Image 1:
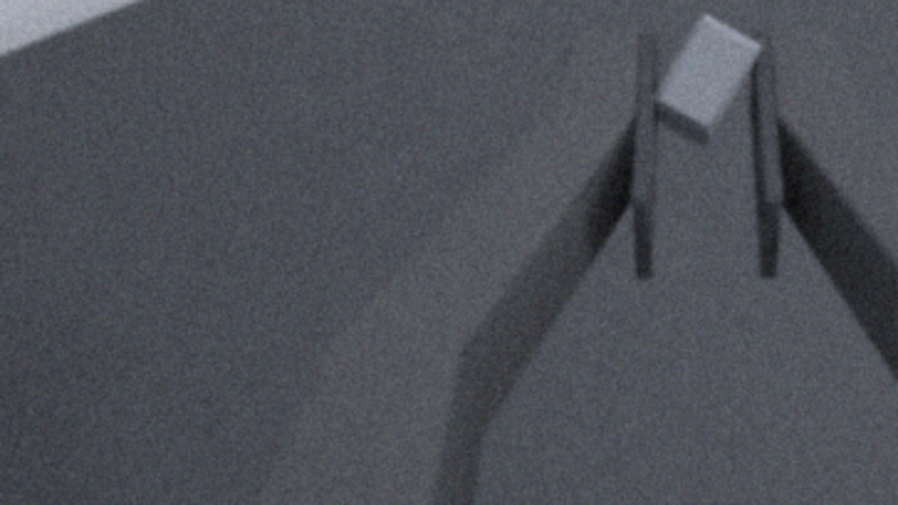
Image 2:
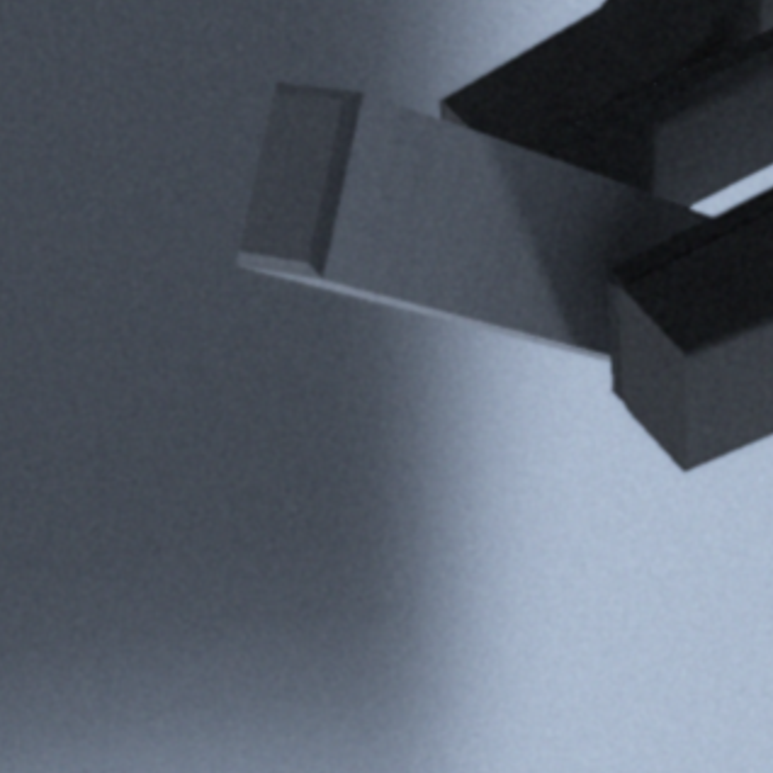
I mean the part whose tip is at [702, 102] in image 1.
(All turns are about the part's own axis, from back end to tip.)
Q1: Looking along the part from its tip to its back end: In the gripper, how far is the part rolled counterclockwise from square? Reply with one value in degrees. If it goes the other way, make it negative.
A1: +30
